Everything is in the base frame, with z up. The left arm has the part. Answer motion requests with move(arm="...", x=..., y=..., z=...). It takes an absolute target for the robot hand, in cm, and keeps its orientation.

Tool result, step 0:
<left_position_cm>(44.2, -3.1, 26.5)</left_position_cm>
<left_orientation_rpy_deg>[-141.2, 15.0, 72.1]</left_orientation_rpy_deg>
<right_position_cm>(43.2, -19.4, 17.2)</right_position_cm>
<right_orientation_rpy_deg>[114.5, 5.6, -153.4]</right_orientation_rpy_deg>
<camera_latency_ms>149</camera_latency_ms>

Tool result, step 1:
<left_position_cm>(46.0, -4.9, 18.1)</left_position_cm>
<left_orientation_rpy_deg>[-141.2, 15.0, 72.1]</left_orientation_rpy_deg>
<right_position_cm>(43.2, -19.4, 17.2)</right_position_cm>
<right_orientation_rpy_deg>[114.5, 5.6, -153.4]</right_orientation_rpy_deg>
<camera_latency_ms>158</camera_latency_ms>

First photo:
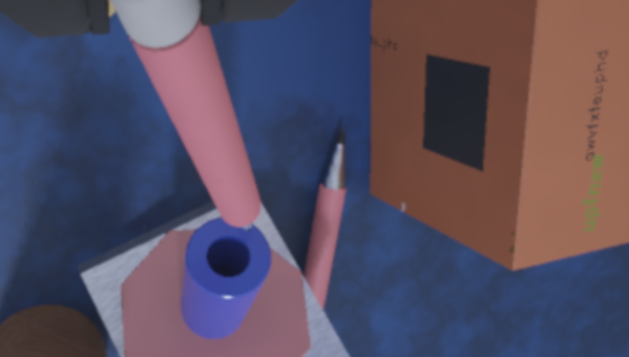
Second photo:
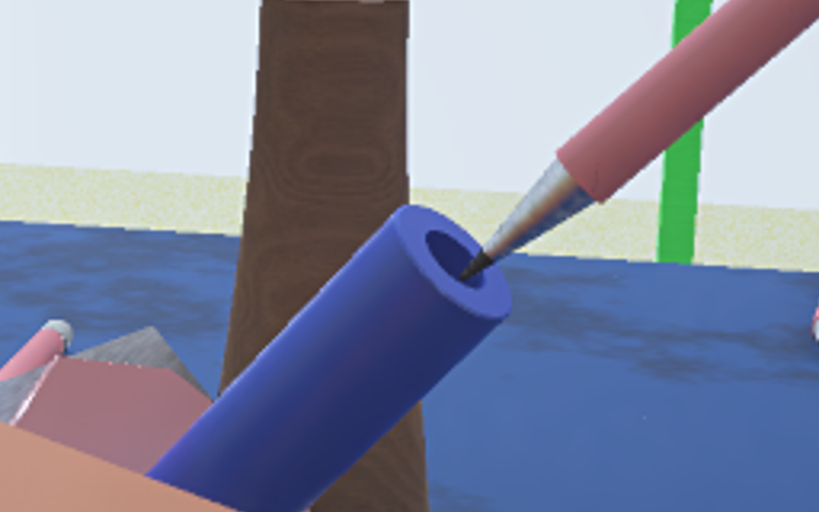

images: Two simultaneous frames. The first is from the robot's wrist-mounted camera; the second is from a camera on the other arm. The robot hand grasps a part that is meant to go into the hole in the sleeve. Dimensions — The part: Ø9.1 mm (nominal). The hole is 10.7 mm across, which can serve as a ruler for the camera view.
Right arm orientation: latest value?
[114.5, 5.6, -153.4]
